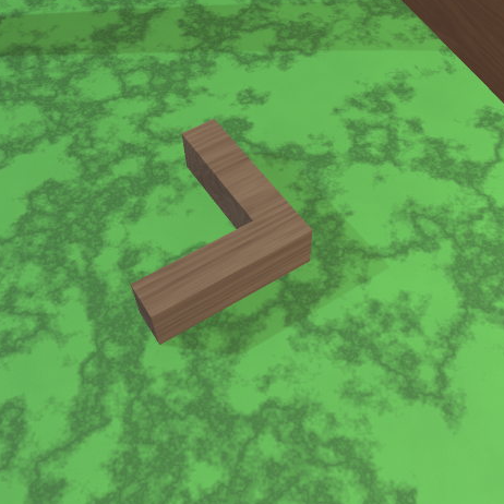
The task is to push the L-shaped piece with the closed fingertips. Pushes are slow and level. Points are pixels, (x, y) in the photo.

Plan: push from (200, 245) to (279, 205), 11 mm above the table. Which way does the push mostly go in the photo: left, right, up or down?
right

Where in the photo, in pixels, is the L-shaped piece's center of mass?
(229, 229)

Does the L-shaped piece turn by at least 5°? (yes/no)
no
